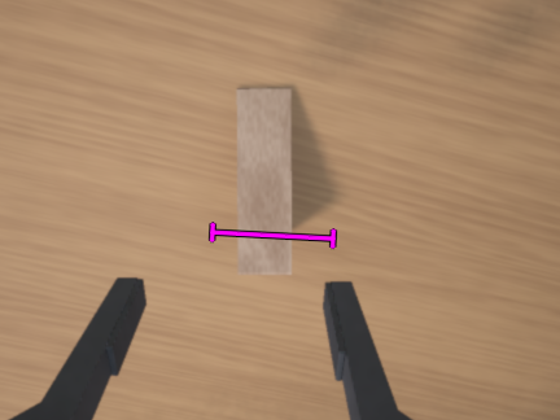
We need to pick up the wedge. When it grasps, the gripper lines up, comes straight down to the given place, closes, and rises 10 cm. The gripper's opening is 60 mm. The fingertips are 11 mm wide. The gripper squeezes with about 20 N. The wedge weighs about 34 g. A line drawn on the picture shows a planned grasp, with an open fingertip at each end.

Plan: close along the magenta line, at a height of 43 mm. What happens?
The fingers miss it, and close on air.
